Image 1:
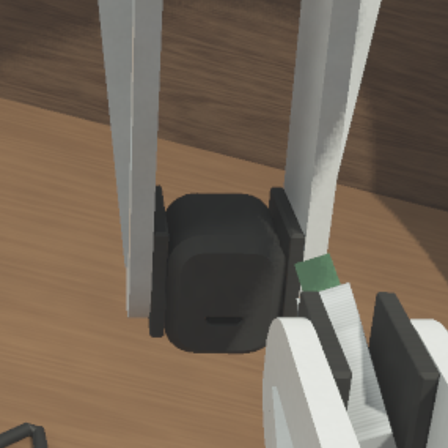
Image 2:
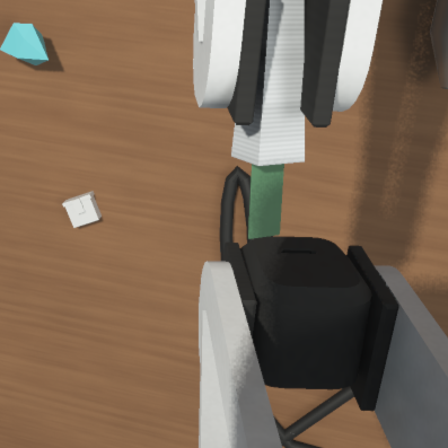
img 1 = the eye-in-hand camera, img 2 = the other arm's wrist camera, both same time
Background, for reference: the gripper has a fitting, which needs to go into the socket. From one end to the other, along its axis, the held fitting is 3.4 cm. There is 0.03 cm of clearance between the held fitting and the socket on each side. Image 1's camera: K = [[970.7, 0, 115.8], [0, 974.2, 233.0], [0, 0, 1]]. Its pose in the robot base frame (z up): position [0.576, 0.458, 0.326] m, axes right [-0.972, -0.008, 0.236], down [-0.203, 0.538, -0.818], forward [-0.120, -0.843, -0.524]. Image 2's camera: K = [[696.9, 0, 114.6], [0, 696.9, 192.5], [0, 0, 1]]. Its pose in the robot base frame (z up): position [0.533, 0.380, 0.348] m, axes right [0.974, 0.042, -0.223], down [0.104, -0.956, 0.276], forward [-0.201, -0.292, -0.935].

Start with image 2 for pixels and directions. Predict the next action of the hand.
Tilt the fitting's back end 3.1° to the right and 6.0° nearer to the camera, pivoting on its leading end. Roll it 22.2° clockwise, as seen from its back end. Shift the fitting 5 mm to the right and 18 mm further from the camera. Then guide it straight in.
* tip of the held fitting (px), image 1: (312, 260)
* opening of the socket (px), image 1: (223, 321)
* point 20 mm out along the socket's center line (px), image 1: (240, 404)
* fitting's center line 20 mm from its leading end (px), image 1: (346, 361)
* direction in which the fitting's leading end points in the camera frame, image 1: [-0.03, -0.57, 0.82]
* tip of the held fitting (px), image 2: (262, 236)
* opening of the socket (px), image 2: (298, 250)
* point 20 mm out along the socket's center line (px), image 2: (314, 128)
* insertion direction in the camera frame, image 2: [-0.02, 0.93, 0.36]
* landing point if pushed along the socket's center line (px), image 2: (255, 301)
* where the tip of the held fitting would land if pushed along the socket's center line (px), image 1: (299, 226)
